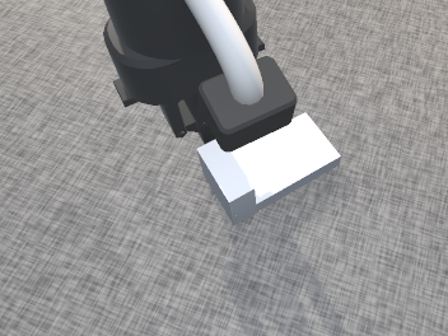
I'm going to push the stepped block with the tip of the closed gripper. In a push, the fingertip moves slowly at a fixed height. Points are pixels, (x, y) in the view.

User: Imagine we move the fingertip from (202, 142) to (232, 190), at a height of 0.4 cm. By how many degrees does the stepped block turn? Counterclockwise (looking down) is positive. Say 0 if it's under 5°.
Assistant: 37
